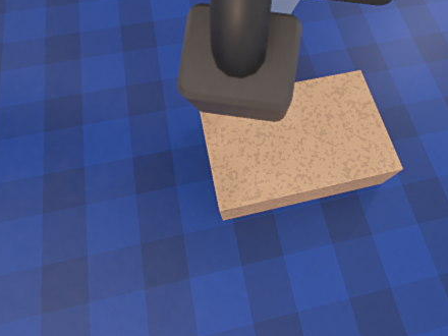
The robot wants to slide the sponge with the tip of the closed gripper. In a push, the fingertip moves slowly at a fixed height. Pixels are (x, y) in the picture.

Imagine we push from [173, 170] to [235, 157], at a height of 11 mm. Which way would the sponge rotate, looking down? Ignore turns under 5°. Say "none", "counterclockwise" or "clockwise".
none
